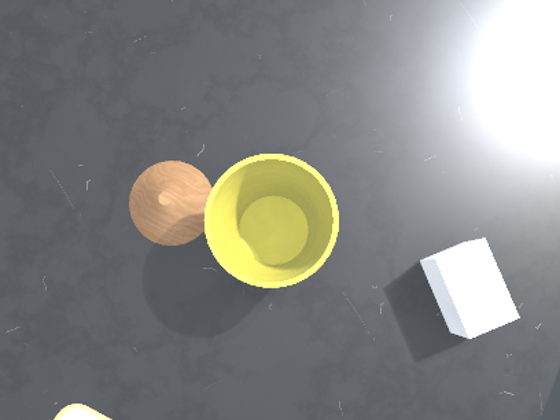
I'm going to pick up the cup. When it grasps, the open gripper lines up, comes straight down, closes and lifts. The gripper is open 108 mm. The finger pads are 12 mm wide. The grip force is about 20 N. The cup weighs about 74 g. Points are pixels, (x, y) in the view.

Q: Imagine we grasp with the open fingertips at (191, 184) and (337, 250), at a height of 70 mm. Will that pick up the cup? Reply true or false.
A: true
